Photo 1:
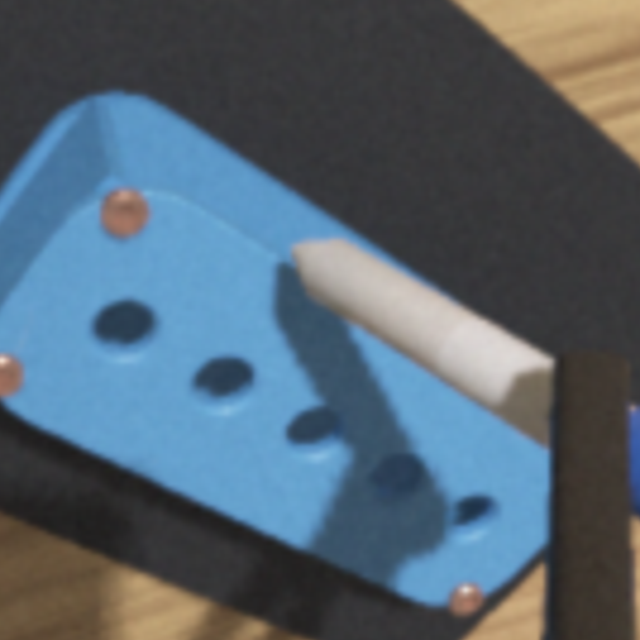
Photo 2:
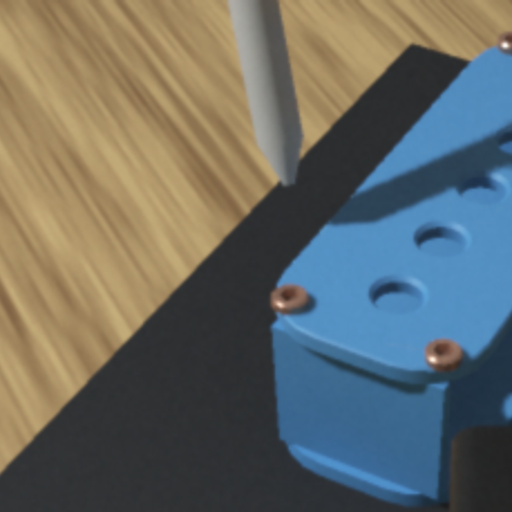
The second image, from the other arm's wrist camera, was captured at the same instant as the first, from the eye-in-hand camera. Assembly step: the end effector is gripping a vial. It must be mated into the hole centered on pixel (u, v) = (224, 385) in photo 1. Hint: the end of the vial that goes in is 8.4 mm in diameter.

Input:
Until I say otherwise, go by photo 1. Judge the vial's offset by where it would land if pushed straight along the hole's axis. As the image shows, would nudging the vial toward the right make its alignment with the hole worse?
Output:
Yes
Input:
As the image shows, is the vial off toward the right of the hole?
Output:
Yes
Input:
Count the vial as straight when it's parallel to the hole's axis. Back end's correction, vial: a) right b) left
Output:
b
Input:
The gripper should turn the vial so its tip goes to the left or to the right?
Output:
So the tip goes to the right.
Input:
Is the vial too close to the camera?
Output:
Yes.
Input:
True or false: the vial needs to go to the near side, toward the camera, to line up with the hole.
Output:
False
